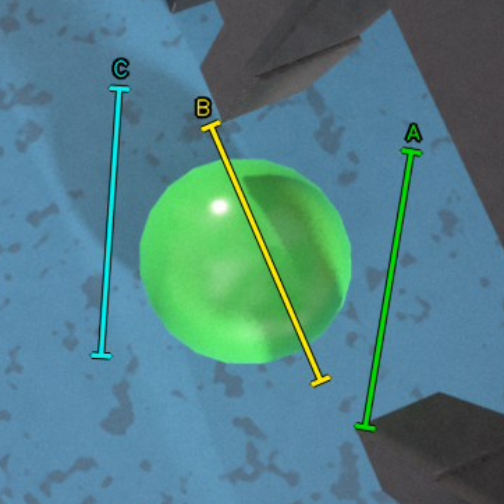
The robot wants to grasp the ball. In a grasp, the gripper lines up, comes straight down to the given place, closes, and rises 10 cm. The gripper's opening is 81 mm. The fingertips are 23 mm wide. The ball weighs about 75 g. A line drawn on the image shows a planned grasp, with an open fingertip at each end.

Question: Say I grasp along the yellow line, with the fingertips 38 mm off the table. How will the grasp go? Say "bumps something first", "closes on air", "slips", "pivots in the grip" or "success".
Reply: success
